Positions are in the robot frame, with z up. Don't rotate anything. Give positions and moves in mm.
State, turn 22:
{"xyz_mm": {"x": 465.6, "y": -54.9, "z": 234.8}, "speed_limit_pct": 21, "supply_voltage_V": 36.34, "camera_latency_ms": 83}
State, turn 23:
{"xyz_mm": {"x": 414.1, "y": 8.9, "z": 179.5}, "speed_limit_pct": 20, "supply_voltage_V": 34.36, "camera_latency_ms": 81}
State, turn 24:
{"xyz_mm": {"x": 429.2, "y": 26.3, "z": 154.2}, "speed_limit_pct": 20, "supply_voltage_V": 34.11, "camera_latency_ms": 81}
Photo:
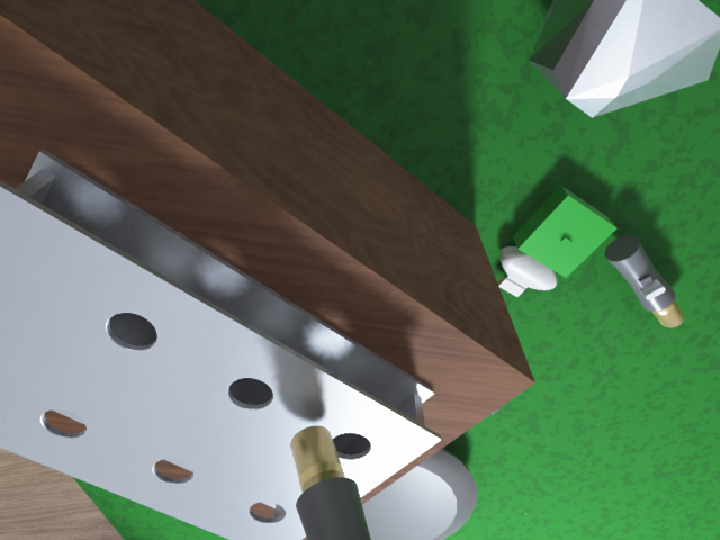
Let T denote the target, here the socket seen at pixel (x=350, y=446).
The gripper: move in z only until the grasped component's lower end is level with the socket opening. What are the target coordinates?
{"x": 429.2, "y": 26.3, "z": 149.6}
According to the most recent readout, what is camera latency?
81 ms
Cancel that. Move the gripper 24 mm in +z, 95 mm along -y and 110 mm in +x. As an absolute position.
{"x": 539.2, "y": -68.7, "z": 178.2}
